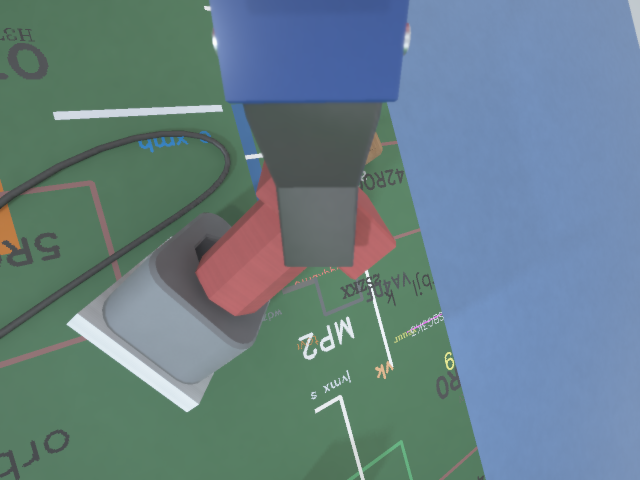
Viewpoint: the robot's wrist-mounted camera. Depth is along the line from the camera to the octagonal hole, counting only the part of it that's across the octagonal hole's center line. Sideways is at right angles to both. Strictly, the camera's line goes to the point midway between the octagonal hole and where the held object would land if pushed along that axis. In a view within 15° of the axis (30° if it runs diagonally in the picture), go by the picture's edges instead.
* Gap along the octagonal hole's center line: 3.3 mm
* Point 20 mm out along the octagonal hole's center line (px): (257, 239)
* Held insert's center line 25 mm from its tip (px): (269, 246)
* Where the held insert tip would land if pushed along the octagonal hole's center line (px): (223, 288)
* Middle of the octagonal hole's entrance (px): (227, 264)
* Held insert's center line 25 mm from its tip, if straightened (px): (270, 250)
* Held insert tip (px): (228, 284)
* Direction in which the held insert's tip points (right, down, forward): [-0.72, 0.64, 0.27]
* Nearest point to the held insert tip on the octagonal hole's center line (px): (232, 260)
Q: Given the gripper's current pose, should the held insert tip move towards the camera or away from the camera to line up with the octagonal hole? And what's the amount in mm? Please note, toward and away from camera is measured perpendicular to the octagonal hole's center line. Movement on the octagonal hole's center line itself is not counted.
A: Away, 13.8 mm
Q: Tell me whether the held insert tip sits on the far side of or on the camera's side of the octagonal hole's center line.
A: Camera's side
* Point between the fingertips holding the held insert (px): (320, 212)
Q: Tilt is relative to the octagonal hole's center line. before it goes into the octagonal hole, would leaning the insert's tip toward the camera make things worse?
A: yes
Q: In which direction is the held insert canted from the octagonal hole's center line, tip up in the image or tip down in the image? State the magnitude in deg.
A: Down, 3 degrees
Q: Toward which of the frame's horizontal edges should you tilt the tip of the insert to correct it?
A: Toward the top edge
